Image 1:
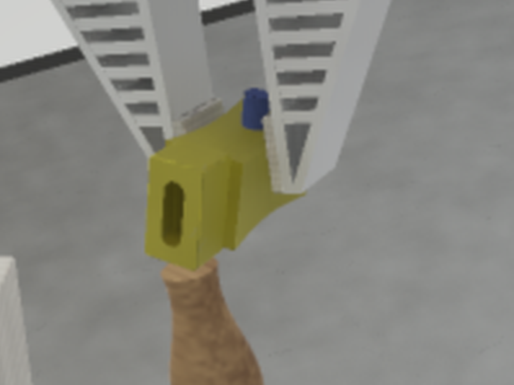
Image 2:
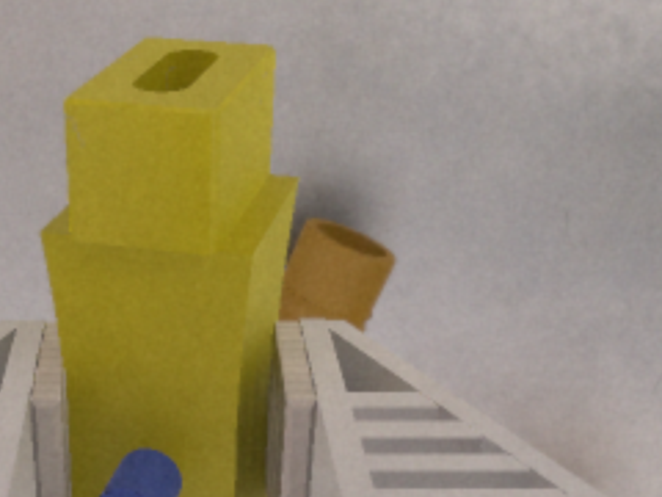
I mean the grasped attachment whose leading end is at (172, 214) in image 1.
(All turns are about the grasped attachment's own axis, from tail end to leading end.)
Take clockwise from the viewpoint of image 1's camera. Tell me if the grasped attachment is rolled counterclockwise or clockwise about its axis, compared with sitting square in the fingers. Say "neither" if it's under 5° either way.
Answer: clockwise

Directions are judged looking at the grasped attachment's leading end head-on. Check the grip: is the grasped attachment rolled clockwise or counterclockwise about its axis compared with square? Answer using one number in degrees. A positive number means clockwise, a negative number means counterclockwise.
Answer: 16

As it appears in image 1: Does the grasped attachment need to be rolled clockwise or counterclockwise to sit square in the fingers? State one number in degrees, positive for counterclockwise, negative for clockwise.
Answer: 16

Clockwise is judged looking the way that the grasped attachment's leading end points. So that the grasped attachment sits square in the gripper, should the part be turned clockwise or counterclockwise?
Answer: clockwise
